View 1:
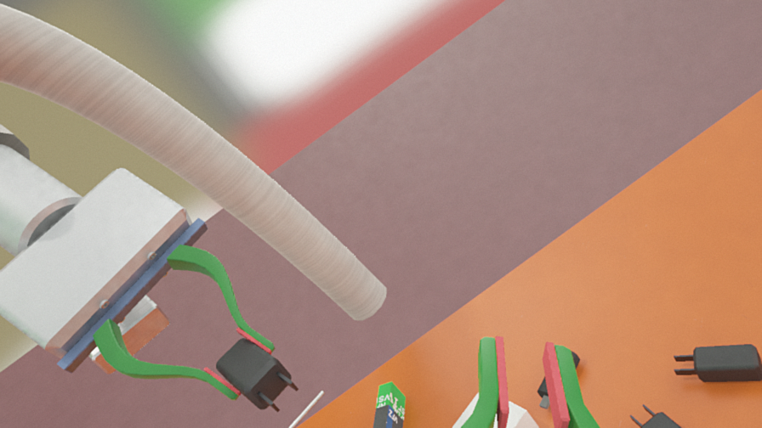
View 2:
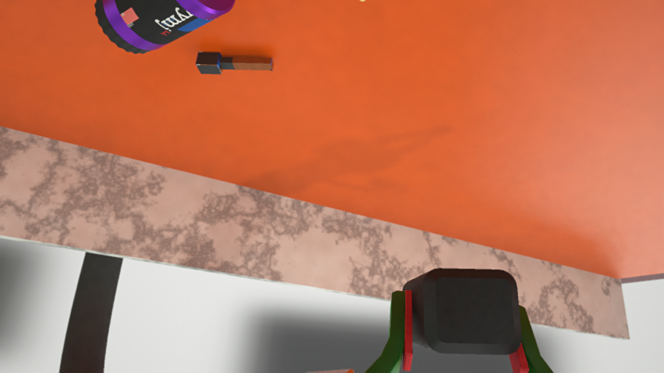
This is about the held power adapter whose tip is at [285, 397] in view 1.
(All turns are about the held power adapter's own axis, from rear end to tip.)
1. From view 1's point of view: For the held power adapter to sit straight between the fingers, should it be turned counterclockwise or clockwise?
counterclockwise
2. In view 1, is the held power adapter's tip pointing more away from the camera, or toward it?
toward
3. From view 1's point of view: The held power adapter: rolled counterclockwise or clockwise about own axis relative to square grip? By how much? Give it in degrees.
clockwise, 5°
